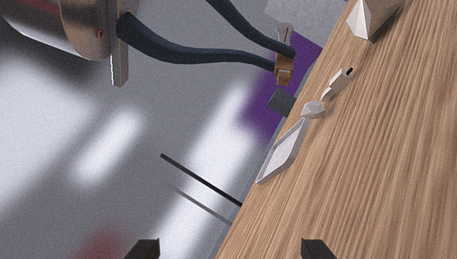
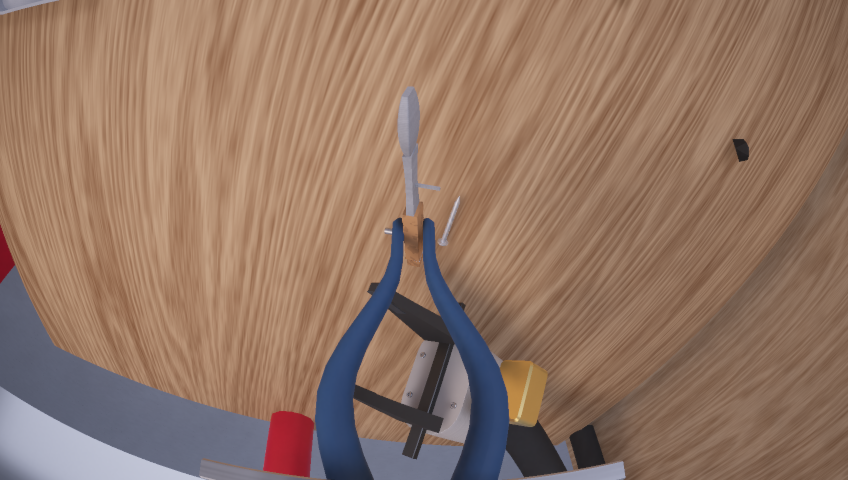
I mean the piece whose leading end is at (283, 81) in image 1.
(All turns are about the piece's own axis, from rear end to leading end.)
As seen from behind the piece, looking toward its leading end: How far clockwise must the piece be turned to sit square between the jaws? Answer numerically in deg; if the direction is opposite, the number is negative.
-14.9
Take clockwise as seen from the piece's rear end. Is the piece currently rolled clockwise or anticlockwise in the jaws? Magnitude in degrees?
14.9° clockwise
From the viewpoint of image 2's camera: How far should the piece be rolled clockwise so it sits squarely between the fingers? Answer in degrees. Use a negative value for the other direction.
-14.9
